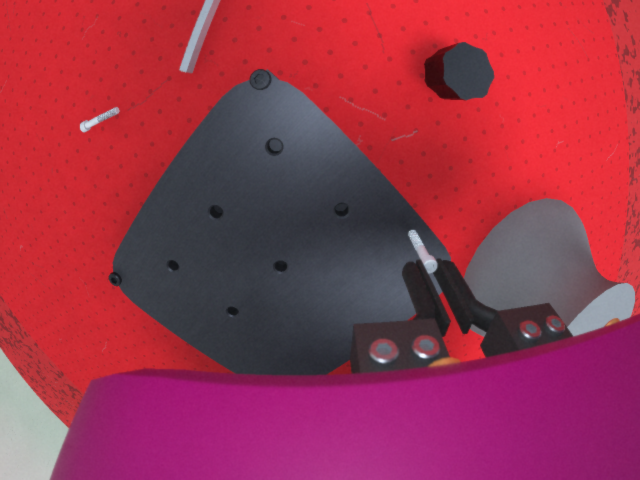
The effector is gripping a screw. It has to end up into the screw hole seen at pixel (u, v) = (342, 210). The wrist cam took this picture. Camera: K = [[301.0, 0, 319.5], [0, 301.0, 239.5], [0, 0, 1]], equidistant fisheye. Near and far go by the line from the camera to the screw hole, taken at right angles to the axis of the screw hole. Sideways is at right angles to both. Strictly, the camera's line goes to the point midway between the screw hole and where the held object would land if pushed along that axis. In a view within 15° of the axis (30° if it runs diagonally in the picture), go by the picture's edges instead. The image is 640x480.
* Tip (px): (412, 233)
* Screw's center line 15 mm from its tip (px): (424, 256)
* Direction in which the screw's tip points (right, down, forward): [0.02, -0.47, 0.88]
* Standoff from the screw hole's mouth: 2.0 mm
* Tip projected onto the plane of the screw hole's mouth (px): (410, 231)

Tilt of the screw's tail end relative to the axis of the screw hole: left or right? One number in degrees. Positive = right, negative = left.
-3

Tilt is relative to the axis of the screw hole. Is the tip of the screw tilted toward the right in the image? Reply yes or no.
yes

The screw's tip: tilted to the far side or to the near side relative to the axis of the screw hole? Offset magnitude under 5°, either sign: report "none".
none

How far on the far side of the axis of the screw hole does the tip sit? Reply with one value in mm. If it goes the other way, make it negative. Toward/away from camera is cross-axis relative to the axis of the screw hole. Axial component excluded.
18.2

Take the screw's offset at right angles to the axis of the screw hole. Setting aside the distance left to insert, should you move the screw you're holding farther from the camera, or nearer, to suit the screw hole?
Nearer
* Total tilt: 3°
